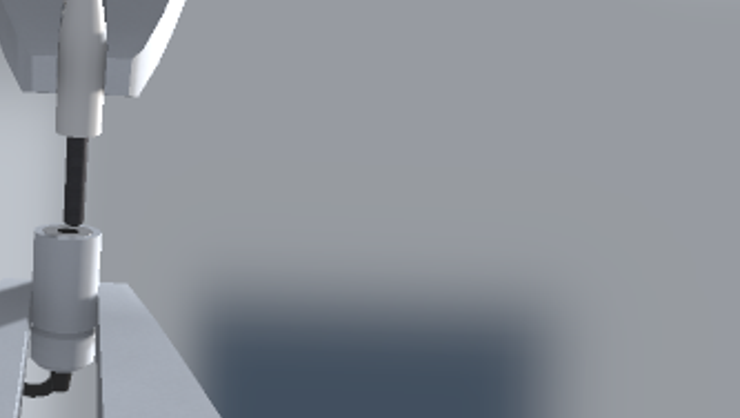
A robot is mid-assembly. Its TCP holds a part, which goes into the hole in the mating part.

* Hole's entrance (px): [67, 231]
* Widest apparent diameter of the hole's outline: 23 px
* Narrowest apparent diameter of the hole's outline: 5 px
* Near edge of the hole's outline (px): [67, 233]
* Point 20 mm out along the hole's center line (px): [73, 126]
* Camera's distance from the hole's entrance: 17.2 cm
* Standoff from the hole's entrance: 2 mm
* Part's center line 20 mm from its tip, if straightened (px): [78, 118]
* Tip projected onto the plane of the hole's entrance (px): [73, 232]
